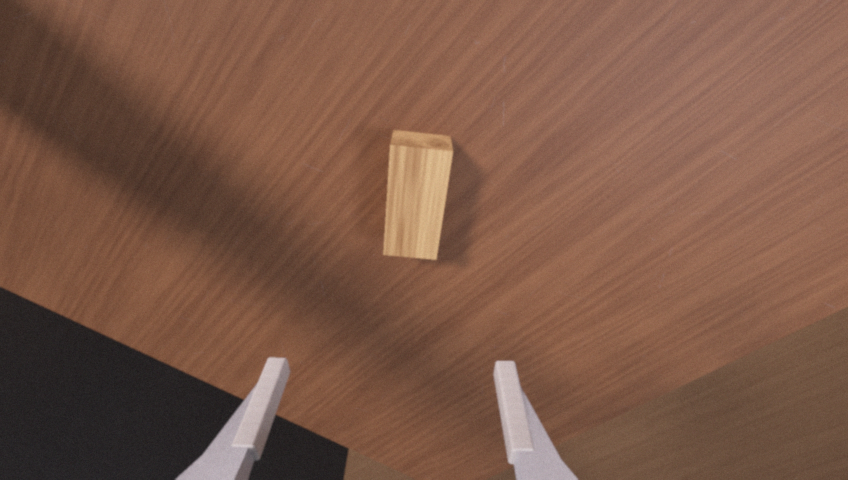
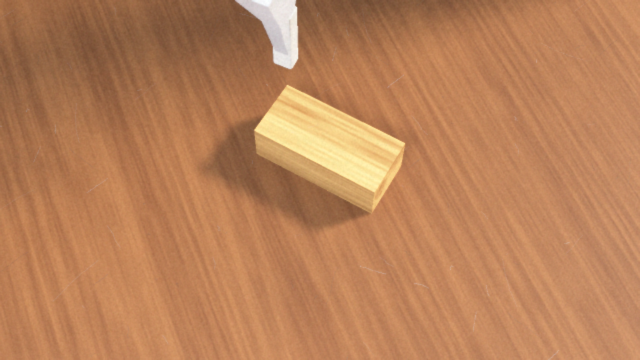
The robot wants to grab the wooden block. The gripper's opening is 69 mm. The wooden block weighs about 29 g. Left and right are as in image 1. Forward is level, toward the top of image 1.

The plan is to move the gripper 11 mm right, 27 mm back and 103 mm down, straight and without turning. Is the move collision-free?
Yes

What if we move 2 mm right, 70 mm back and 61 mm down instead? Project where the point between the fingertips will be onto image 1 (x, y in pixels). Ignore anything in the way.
(408, 358)

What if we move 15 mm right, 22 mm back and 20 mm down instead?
(434, 360)

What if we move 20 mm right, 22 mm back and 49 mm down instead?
(443, 310)

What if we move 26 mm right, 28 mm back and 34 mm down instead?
(458, 344)

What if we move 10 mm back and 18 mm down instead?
(396, 344)

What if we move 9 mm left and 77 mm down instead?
(386, 239)
